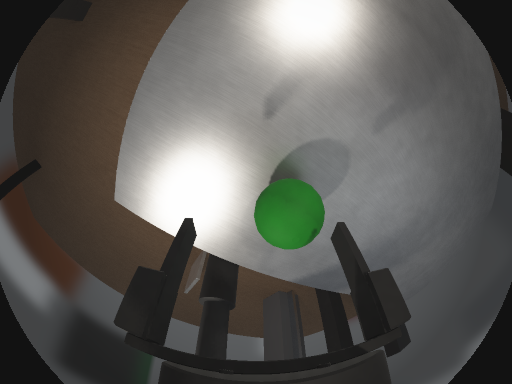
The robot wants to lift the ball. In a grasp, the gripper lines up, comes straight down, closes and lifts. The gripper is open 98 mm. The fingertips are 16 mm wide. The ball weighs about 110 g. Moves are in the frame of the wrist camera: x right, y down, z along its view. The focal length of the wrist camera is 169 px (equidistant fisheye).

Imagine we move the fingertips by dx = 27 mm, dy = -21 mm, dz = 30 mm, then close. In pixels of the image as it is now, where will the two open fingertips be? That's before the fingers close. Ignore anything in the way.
(237, 195) and (345, 198)

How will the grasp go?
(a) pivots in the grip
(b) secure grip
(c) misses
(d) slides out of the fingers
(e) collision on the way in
d
